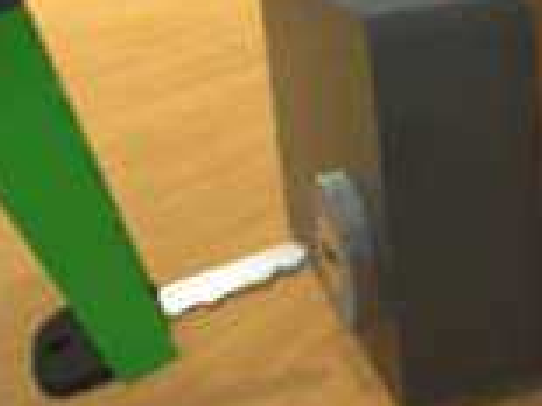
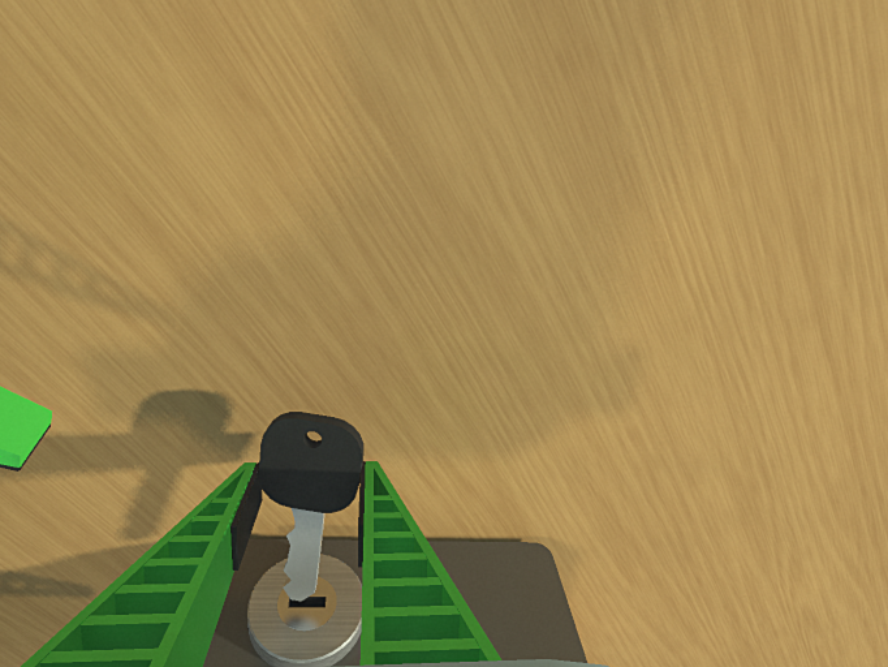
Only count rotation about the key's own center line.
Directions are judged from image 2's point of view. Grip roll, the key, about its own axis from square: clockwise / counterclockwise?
Clockwise
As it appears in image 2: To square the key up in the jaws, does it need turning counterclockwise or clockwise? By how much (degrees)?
Counterclockwise, 7 degrees
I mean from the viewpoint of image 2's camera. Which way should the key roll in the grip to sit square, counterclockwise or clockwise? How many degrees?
Counterclockwise, 7 degrees
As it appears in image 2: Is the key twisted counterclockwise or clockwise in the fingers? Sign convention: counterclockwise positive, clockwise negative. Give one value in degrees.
-7
